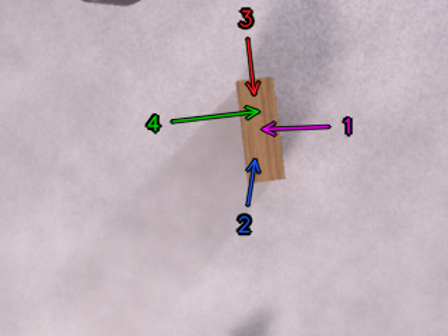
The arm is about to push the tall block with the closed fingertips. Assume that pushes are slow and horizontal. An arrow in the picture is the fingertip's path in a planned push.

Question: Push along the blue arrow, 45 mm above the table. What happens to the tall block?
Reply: It slides along with almost no turn.
